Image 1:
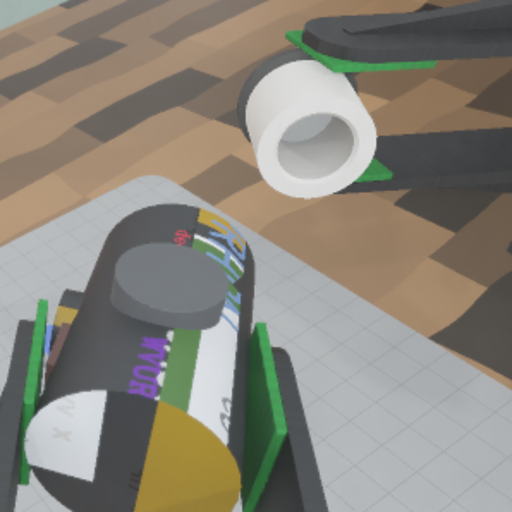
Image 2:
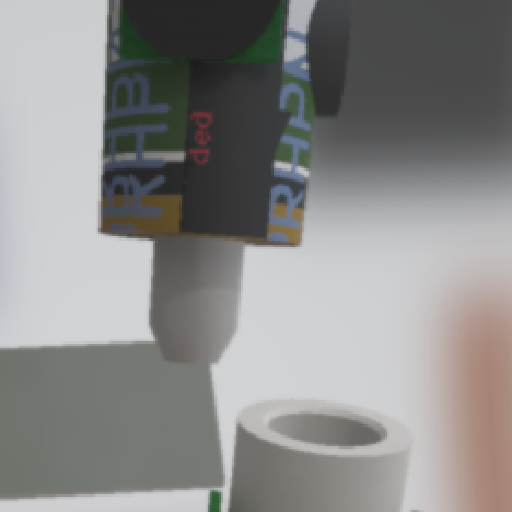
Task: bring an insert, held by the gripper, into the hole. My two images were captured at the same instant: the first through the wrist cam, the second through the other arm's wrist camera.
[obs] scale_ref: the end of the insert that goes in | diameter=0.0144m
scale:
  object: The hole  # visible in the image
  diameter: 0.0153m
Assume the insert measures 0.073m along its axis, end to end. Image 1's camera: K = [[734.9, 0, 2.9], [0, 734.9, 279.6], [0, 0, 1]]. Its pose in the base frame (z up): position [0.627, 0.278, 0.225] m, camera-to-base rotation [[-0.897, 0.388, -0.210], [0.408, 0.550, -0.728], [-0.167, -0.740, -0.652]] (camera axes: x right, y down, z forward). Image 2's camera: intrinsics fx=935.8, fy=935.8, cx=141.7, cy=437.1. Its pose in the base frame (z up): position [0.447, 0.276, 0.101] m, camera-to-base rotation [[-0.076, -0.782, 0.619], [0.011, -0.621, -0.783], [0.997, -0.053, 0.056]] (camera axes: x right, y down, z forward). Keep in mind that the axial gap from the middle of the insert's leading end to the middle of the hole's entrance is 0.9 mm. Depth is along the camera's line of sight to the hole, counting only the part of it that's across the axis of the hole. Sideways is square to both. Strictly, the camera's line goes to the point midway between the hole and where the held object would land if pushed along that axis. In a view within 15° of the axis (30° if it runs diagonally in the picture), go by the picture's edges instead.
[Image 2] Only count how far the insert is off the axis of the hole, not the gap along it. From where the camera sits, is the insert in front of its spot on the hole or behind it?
behind

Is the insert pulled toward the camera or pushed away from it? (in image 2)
pushed

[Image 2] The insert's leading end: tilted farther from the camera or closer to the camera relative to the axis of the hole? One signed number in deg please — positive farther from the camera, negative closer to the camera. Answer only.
-10

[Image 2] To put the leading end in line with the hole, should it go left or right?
Right

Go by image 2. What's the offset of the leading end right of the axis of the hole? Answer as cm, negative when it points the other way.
-2.06

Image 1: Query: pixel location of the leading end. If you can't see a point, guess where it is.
(187, 220)

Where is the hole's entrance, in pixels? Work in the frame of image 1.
(315, 149)

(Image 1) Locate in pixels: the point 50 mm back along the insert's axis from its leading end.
(152, 367)

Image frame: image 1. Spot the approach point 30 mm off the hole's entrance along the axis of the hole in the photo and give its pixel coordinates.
(349, 226)

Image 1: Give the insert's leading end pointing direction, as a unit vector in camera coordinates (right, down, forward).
[0.31, -0.58, 0.75]

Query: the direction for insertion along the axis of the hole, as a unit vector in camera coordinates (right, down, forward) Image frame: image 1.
[0.14, -0.60, 0.79]

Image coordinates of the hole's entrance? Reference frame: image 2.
(324, 425)

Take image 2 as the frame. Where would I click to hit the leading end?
(190, 361)

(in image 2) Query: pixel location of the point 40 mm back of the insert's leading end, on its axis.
(209, 102)

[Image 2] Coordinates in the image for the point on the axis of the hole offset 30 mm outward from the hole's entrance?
(356, 199)

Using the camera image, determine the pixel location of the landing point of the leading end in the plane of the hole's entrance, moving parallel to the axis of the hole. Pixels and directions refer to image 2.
(189, 367)

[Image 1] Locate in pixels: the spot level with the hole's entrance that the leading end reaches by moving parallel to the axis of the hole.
(186, 218)

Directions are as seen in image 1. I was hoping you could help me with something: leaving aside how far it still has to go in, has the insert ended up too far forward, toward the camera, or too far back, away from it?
back

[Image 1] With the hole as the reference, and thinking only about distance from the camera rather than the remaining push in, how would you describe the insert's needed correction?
Closer to the camera
